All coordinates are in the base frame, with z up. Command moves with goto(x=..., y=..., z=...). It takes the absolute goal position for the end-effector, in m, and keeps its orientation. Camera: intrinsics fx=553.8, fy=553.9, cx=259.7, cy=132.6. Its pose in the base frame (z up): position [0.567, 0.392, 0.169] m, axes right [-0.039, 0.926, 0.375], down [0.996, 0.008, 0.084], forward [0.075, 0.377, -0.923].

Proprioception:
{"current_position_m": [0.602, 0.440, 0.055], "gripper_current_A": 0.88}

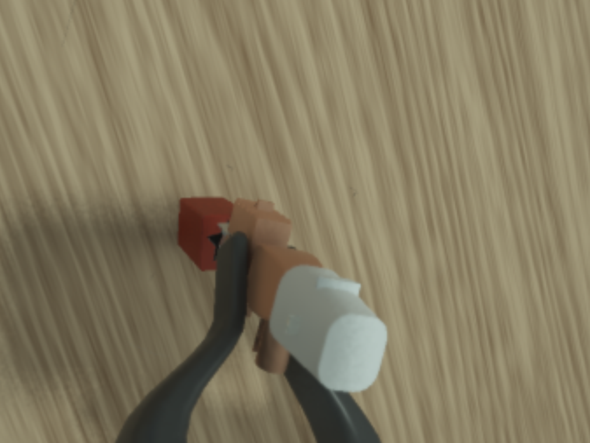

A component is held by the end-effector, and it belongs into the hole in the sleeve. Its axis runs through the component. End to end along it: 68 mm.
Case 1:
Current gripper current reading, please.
0.88 A
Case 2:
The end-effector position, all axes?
[0.602, 0.440, 0.055]
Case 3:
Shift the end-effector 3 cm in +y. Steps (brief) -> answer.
Now at [0.602, 0.440, 0.055]
Move by [0.000, 0.030, 0.000]
x: 0.602 + 0.000 = 0.602
y: 0.440 + 0.030 = 0.470
z: 0.055 + 0.000 = 0.055
=> goto(x=0.602, y=0.470, z=0.055)
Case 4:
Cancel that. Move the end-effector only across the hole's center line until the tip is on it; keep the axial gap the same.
goto(x=0.607, y=0.441, z=0.055)
